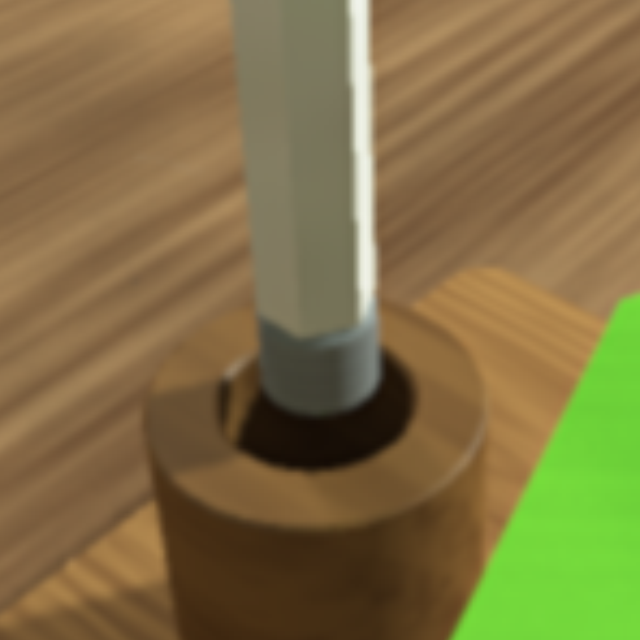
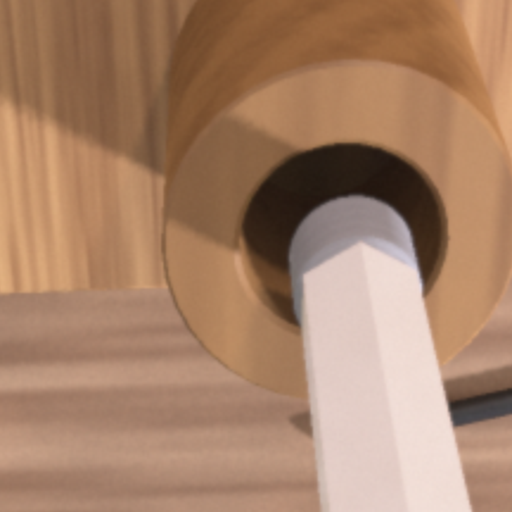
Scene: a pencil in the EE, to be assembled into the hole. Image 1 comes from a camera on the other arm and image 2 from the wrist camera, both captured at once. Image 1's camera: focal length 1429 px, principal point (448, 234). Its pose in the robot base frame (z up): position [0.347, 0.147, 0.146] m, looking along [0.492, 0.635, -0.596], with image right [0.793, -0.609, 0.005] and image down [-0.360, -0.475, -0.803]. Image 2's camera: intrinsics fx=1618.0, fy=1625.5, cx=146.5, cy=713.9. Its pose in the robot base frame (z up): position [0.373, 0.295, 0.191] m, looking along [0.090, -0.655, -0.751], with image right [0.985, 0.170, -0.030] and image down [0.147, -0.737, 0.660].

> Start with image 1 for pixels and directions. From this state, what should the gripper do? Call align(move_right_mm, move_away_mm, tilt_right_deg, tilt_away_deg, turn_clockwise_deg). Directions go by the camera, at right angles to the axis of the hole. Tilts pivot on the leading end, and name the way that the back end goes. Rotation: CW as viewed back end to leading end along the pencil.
align(-0.5, -0.6, 0, 0, 0)
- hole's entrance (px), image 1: (316, 398)
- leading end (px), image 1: (320, 381)
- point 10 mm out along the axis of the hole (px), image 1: (311, 317)
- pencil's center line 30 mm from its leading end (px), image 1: (305, 109)
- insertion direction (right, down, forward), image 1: [-0.01, 0.80, 0.60]
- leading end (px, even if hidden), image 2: (349, 250)
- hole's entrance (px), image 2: (340, 244)
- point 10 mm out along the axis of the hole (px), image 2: (347, 296)
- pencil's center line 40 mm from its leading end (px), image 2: (391, 500)
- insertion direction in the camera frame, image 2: [0.03, -0.66, 0.75]
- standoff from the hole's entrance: 1.5 mm
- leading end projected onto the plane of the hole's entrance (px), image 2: (348, 243)
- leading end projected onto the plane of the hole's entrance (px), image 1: (321, 393)
